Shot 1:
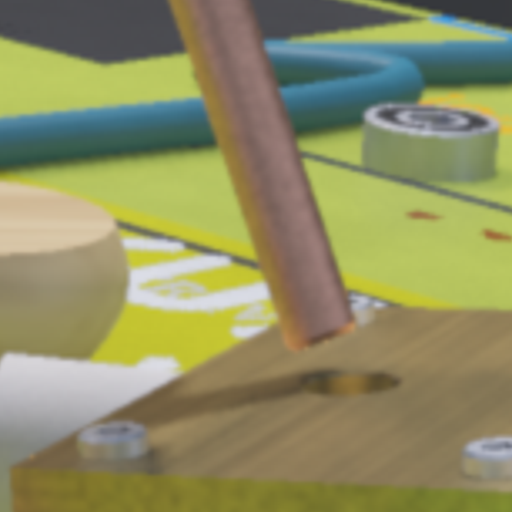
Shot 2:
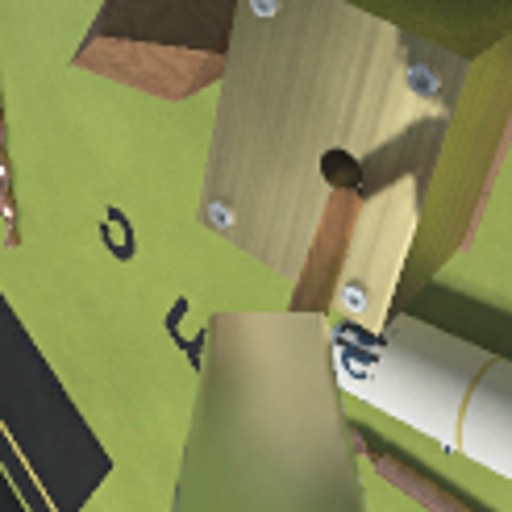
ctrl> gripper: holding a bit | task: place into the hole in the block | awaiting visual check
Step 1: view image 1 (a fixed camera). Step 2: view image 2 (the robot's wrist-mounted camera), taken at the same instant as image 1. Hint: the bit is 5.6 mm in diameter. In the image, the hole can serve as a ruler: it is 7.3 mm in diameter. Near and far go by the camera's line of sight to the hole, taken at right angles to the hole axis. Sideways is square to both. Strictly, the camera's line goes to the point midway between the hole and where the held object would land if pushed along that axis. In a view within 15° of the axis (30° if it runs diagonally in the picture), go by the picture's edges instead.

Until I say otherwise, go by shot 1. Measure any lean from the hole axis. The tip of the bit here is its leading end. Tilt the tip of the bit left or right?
Left

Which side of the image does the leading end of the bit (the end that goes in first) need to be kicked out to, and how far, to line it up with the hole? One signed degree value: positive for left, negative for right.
16°

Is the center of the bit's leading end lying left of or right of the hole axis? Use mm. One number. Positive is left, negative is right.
2

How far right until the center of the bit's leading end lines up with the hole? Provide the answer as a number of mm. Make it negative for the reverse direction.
2

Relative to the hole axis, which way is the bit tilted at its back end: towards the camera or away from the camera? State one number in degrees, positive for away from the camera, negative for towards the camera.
12

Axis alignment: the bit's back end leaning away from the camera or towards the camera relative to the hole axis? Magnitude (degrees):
away, 12°

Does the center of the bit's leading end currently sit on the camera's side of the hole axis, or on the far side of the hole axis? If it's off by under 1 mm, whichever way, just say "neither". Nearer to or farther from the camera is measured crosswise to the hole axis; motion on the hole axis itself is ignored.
far side
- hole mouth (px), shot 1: (350, 383)
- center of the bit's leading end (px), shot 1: (324, 341)
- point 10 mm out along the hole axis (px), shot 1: (345, 247)
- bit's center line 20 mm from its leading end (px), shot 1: (236, 80)
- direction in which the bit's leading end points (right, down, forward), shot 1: [0.33, 0.93, 0.14]
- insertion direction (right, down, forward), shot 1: [0.07, 0.92, 0.38]
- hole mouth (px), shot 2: (340, 170)
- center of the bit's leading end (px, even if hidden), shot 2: (345, 200)
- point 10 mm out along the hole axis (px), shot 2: (306, 197)
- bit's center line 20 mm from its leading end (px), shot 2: (315, 289)
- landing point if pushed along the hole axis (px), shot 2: (353, 193)
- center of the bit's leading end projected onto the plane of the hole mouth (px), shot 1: (325, 373)
